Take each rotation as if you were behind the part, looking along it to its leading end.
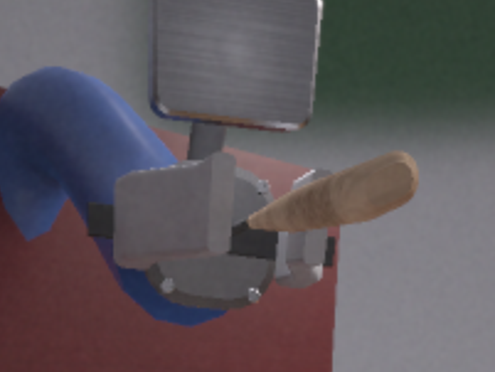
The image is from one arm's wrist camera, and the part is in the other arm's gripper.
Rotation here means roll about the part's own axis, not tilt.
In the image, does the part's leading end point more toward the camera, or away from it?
toward
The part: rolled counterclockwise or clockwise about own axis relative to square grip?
clockwise
